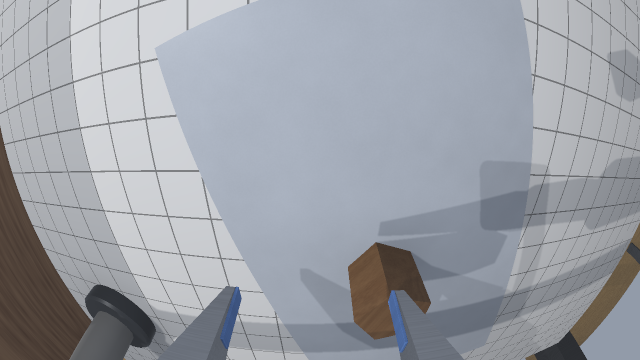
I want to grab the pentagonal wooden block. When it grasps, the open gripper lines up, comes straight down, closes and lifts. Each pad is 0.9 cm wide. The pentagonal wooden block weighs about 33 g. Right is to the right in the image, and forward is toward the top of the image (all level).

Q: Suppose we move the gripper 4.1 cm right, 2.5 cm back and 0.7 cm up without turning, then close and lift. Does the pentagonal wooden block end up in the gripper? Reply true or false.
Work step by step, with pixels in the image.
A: Open fingertips: [324, 335] and [451, 324]
Their height above the table: 5.3 cm
Way in: clear.
Between the pads: nothing. They close 0.8 cm short of it.
Answer: false
